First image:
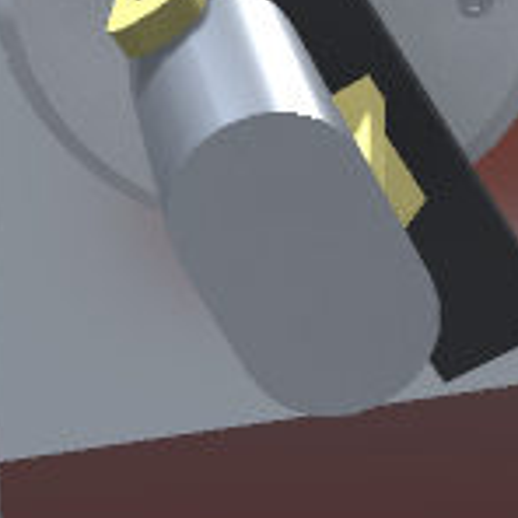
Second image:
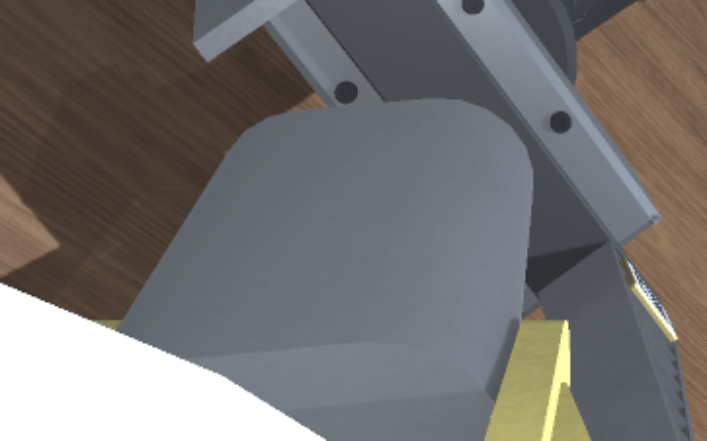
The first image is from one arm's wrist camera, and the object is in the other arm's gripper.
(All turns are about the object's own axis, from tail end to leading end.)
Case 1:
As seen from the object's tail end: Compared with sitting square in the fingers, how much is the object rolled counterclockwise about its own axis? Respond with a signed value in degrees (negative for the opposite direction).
4
